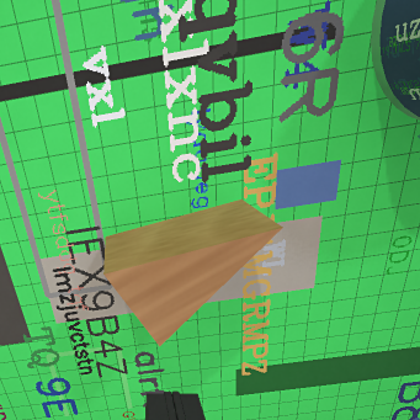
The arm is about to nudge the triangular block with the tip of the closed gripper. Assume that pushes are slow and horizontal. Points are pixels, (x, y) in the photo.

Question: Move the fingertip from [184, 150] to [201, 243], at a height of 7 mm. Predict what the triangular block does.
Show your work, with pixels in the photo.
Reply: In the photo, it goes mostly down.
The center of mass is at [170, 263]. Projected to the push's height, it's at [166, 252].
The push's line passes right of the center of mass.
Pushing down, right of the center of mass, turns it clockwise.
Answer: It slides, and turns clockwise by about 35° (seen from above).
